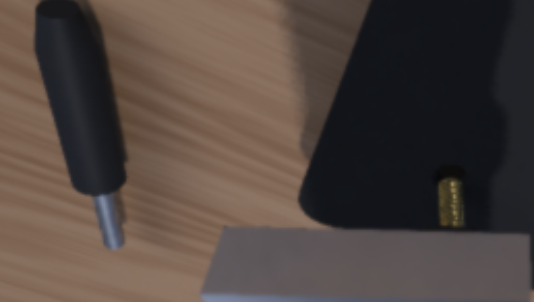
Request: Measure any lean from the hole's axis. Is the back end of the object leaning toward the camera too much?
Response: No
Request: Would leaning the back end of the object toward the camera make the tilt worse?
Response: No
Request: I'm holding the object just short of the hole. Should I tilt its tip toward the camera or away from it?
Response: Away from the camera.
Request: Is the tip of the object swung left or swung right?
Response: It's swung left.
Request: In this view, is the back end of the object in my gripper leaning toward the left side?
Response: No
